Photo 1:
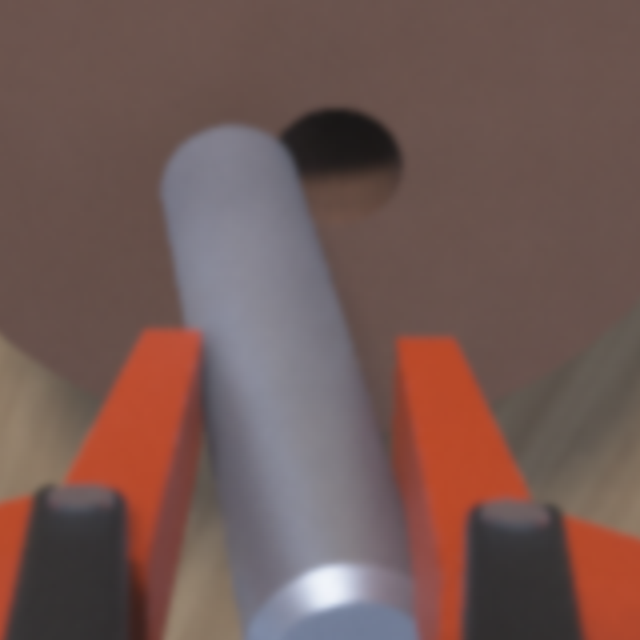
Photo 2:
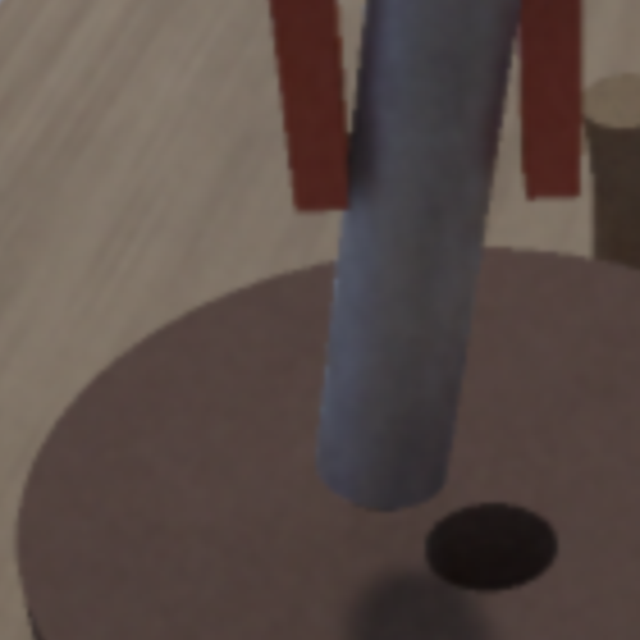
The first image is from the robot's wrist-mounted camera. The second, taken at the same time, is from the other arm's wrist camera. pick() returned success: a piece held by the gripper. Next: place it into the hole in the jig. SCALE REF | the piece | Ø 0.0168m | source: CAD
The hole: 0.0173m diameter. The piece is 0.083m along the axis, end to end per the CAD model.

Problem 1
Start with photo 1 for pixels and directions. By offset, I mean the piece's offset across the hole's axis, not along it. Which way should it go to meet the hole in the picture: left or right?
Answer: Right
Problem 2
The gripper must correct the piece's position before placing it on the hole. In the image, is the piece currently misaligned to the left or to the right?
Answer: To the left
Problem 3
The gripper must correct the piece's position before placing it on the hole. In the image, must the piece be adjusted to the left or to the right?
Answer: To the right
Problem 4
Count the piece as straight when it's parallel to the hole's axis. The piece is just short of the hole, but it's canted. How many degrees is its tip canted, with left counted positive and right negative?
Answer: +10°
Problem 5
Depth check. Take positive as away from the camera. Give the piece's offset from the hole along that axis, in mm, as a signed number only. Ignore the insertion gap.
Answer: -2.9
